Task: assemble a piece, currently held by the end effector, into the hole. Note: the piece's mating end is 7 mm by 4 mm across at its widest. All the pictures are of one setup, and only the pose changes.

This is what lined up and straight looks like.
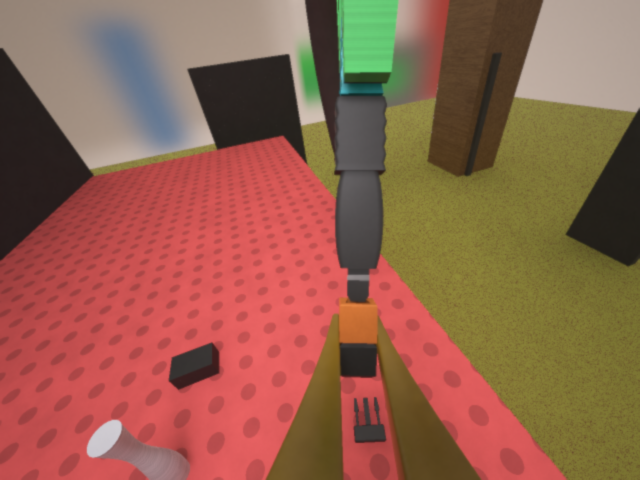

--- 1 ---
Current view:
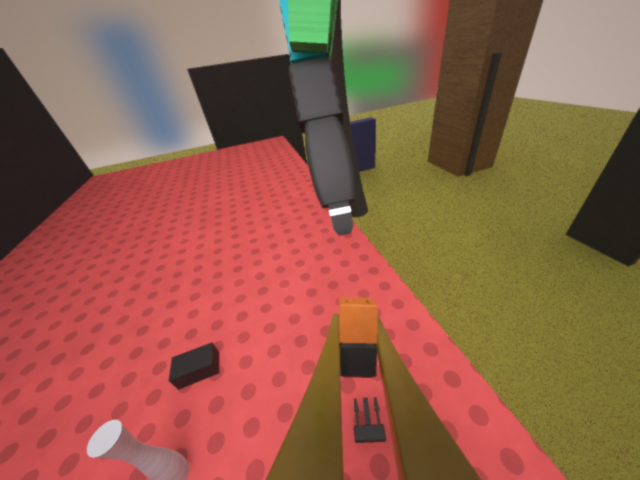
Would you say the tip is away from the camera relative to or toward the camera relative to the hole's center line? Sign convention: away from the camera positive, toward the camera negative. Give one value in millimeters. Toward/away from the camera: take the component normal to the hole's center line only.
4.6
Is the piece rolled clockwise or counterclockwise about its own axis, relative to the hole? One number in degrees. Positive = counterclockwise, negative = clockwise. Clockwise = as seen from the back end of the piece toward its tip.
0
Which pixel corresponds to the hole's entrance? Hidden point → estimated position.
(357, 301)
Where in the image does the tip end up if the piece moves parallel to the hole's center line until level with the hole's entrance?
(343, 296)
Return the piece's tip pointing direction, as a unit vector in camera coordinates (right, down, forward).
[0.19, 0.97, -0.12]

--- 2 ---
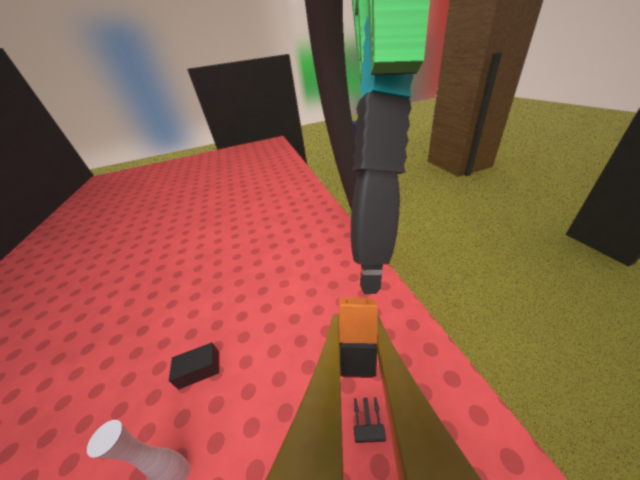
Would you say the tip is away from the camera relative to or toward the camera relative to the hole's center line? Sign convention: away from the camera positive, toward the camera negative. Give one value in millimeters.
6.6
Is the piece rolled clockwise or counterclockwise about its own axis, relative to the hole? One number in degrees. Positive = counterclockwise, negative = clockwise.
15
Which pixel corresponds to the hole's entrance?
(357, 301)
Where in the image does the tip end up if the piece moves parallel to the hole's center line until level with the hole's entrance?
(368, 296)
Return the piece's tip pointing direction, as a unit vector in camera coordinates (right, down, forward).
[-0.05, 0.99, 0.13]

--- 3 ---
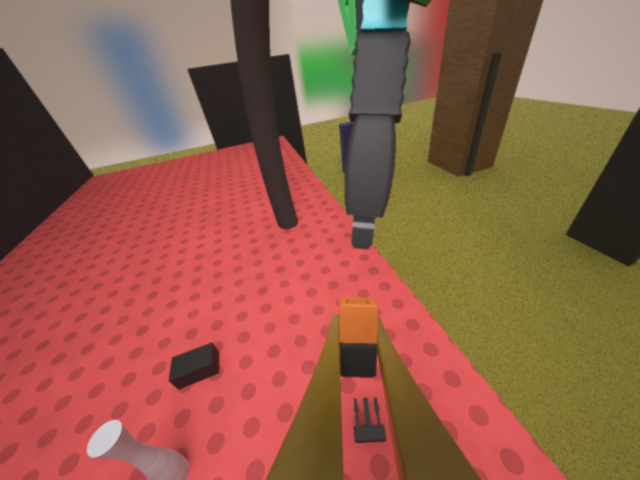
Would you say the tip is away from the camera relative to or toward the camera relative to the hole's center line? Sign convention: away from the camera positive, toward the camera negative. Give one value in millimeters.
3.0
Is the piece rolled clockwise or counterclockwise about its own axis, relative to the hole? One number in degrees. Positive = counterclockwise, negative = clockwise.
-9
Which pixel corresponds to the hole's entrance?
(357, 301)
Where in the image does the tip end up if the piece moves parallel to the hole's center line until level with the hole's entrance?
(360, 298)
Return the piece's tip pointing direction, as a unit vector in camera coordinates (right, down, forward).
[-0.08, 0.99, 0.14]

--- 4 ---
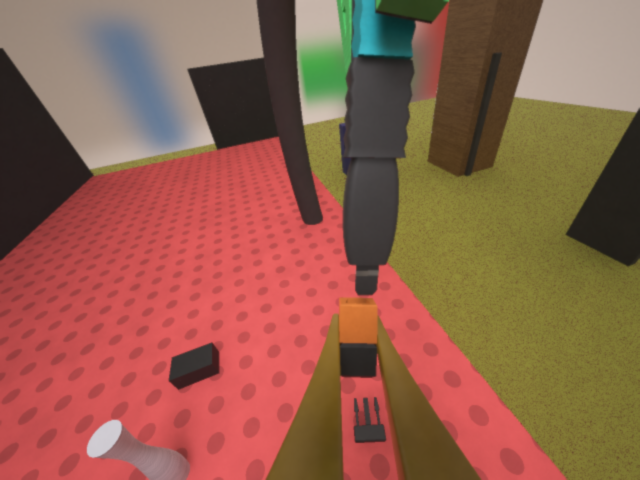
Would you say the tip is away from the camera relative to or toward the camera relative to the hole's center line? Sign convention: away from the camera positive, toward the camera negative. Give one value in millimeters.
-1.6
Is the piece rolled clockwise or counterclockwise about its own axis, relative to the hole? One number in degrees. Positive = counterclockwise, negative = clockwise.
6
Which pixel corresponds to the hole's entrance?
(357, 301)
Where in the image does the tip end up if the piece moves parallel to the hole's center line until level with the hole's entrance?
(364, 302)
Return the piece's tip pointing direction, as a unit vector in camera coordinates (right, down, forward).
[-0.02, 0.96, 0.27]
